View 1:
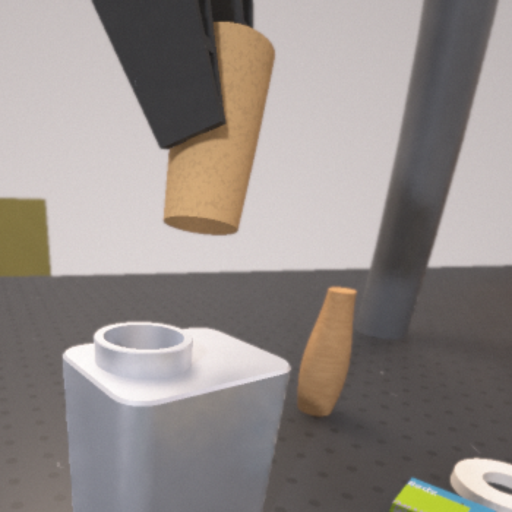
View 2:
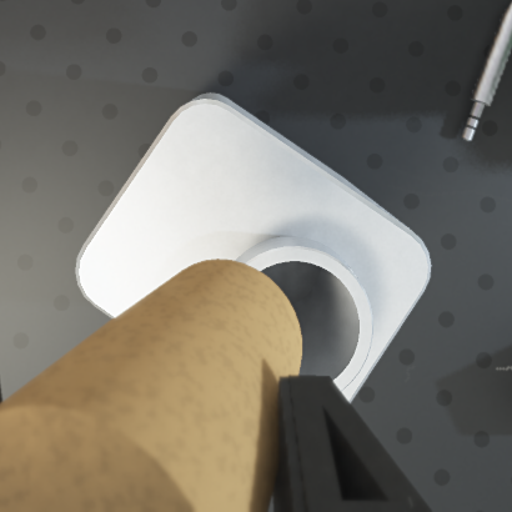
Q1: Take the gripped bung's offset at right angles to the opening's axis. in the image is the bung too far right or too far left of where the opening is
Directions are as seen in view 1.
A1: too far right

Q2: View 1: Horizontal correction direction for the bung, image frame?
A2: left

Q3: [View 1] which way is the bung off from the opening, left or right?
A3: right

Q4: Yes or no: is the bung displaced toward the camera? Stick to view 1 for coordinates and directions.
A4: No

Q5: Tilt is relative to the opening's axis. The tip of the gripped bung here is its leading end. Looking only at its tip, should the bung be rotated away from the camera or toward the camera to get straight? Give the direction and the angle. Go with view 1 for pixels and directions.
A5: Away from the camera, 16°

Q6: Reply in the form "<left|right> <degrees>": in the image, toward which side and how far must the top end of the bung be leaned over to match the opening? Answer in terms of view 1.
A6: left 5
